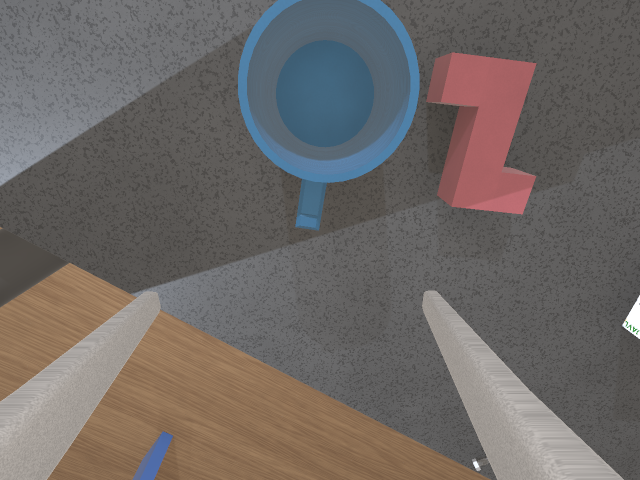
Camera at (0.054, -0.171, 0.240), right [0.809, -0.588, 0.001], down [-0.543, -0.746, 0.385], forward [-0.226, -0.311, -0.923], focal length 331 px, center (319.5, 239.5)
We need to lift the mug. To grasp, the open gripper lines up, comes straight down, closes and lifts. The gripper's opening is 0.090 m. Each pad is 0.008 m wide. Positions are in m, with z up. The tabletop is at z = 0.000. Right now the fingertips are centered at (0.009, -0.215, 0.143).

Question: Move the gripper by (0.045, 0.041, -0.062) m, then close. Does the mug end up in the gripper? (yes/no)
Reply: yes

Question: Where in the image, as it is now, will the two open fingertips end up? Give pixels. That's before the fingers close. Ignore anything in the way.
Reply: (224, 108) and (427, 108)

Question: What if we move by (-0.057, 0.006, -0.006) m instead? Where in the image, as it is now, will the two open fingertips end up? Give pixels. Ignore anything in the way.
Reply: (53, 355) and (283, 355)

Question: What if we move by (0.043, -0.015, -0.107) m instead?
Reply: (301, 188) and (445, 187)
